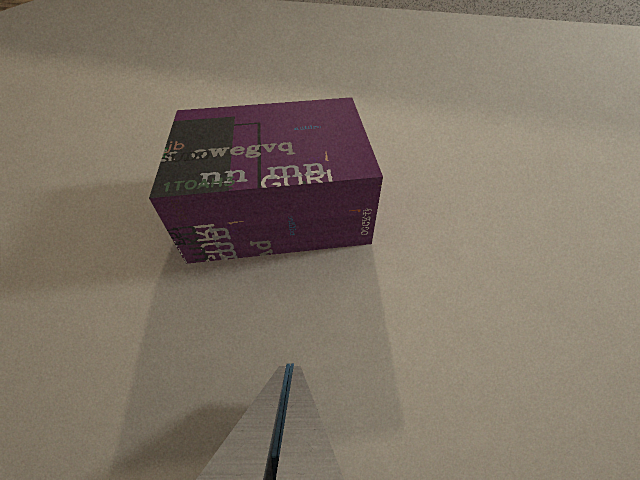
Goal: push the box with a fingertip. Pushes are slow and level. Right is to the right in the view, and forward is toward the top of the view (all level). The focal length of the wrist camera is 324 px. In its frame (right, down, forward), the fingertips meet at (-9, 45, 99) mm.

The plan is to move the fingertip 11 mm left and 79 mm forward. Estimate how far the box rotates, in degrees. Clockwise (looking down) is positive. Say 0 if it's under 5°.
0
